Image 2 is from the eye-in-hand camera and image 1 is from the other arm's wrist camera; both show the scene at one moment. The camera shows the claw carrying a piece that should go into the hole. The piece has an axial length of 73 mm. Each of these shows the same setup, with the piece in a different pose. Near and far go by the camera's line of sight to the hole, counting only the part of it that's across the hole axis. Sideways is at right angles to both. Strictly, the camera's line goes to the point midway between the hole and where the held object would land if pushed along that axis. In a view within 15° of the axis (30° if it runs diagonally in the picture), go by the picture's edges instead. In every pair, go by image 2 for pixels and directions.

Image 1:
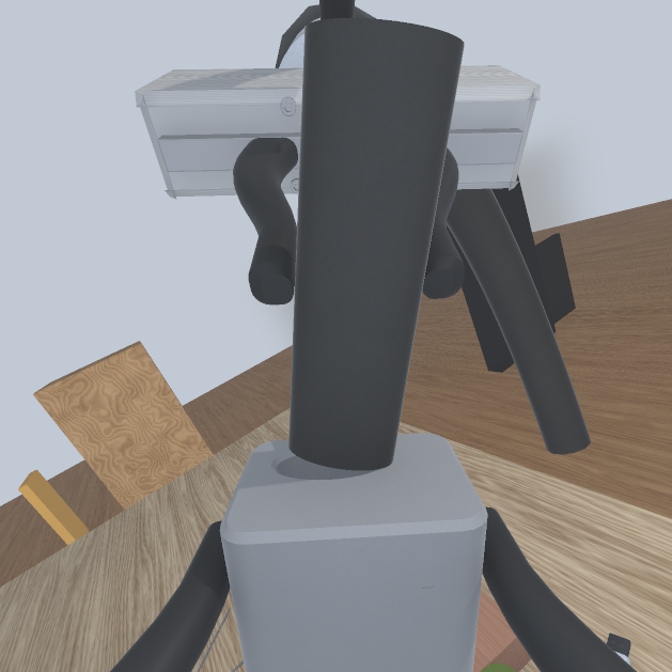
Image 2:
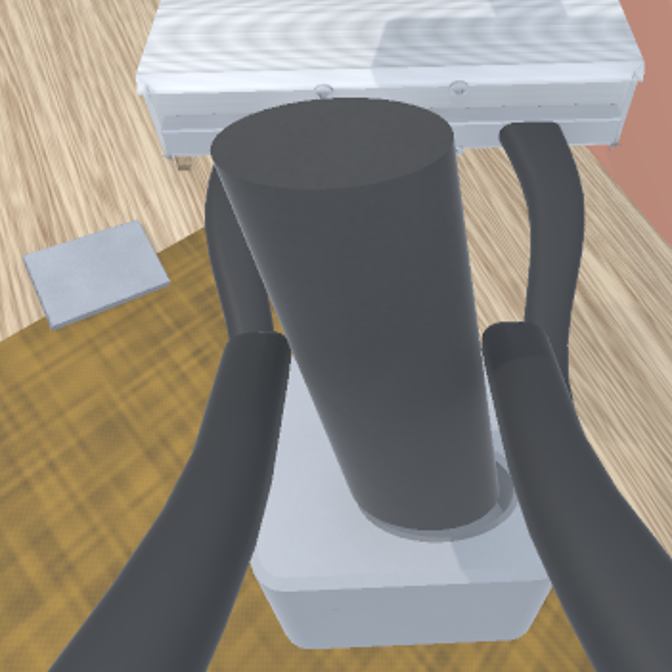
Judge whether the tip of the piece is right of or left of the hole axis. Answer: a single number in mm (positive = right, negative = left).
-2.3
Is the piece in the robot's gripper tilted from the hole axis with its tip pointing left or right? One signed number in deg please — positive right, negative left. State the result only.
8
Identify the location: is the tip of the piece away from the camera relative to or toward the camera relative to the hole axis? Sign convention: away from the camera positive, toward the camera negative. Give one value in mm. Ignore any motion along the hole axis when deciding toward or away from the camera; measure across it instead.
-0.6
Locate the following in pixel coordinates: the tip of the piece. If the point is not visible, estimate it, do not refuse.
(422, 485)
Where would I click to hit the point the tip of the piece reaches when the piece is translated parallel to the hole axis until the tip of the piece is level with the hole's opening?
(422, 489)

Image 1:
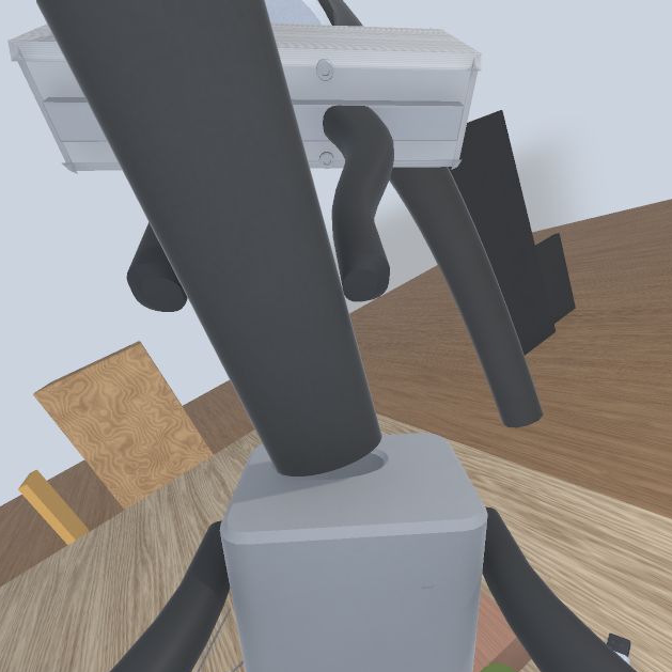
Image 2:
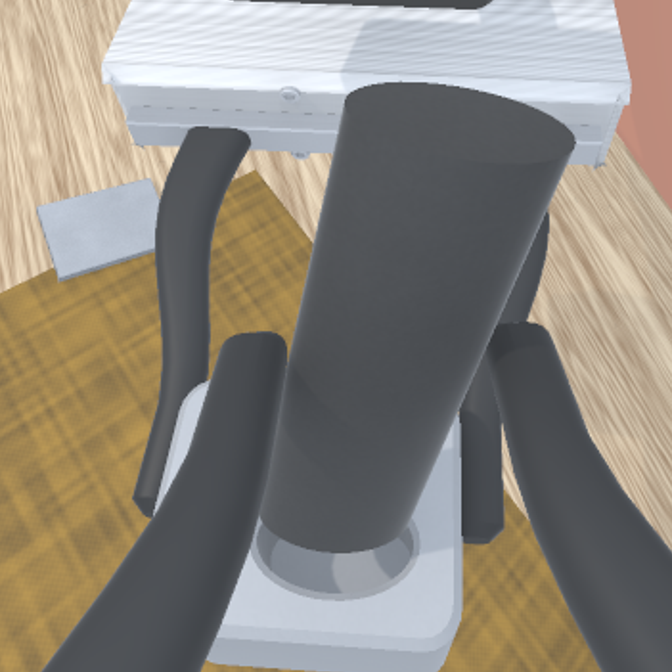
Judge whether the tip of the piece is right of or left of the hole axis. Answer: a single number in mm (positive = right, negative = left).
0.3
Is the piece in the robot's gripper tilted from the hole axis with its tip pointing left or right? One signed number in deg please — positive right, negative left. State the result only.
-13
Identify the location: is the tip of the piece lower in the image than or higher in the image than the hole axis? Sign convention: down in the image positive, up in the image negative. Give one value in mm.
-3.2
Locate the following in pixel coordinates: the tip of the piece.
(335, 507)
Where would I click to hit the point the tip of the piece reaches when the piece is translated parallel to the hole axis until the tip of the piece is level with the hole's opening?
(337, 515)

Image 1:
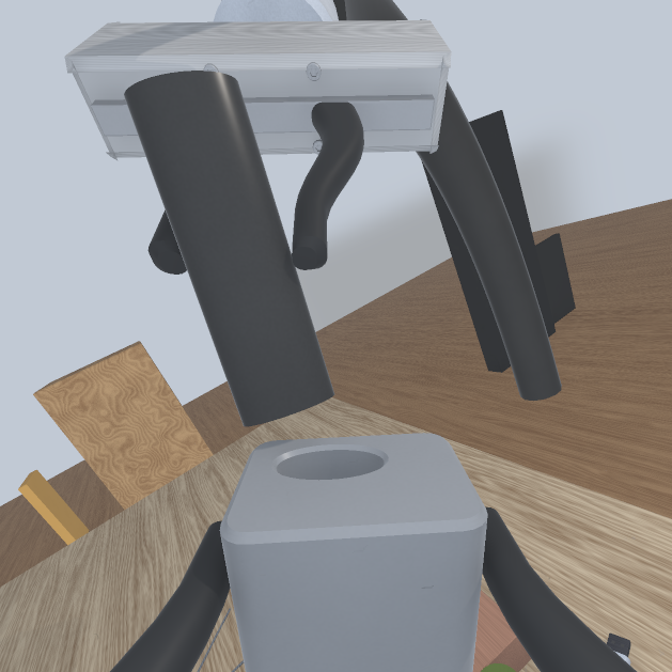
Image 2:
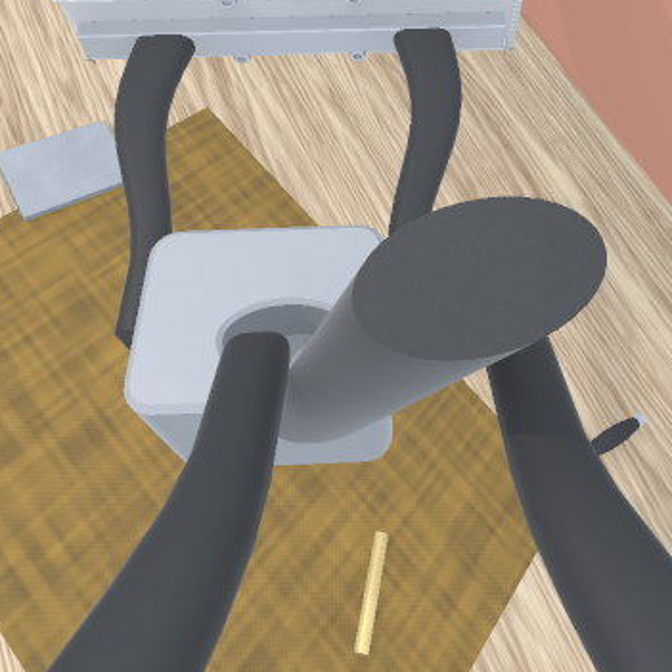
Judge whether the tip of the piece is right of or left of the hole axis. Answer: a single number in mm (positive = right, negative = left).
5.1
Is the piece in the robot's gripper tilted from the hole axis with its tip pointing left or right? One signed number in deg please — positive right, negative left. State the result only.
-11
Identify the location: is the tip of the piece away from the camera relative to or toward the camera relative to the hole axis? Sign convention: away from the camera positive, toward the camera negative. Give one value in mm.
-15.5
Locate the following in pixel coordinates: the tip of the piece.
(333, 396)
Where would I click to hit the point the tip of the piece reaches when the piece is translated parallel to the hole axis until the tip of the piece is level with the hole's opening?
(336, 409)

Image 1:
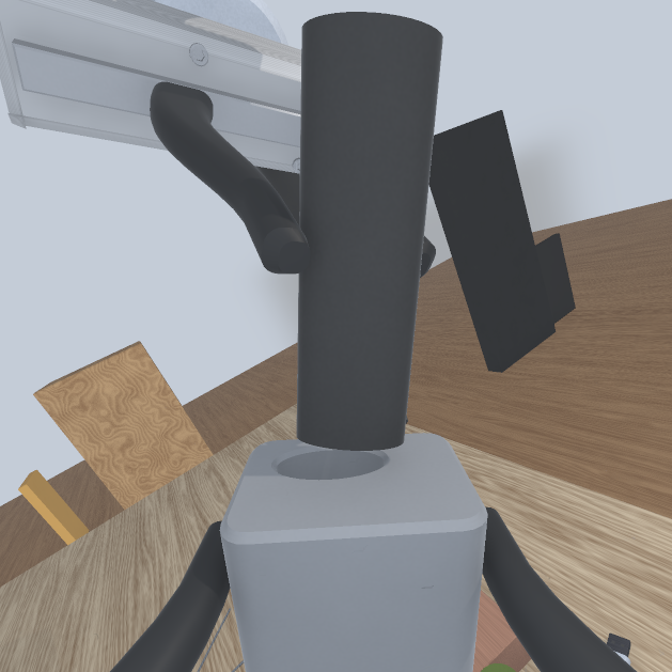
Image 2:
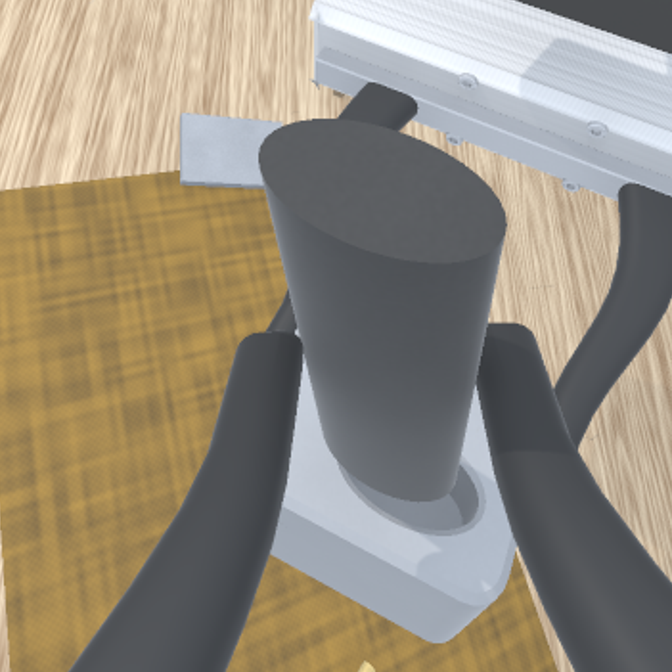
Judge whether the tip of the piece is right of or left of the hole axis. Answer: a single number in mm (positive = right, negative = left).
-4.7
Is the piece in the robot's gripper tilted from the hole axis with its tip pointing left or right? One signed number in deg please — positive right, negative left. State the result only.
5
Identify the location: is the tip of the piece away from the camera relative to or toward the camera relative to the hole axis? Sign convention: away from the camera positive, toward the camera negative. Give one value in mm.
0.6
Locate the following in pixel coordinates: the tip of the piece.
(387, 448)
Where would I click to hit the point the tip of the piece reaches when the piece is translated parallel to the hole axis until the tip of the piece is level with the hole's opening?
(384, 459)

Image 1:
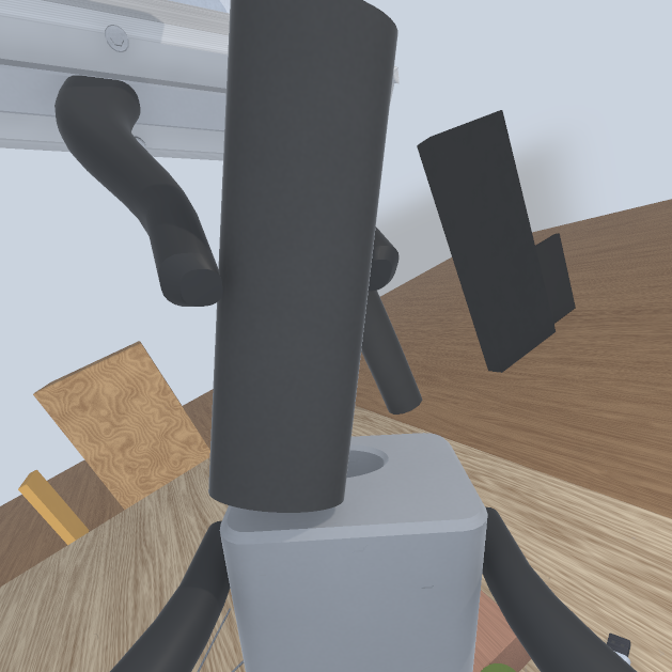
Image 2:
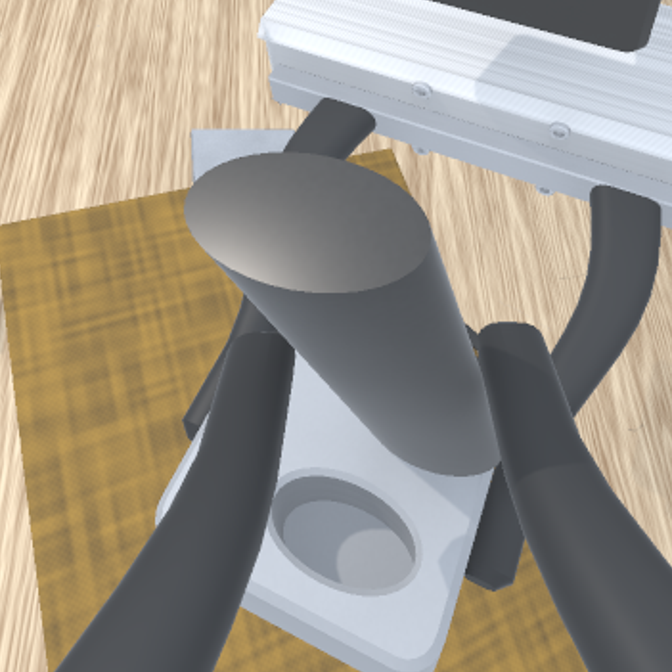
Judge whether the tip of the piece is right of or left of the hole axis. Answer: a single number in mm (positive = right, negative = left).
14.7
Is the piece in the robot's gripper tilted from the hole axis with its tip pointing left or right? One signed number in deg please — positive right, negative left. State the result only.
11
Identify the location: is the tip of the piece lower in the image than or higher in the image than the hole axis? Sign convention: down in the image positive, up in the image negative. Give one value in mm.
-13.1
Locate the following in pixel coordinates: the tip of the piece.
(434, 428)
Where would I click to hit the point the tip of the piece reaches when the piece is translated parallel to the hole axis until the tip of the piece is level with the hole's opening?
(433, 437)
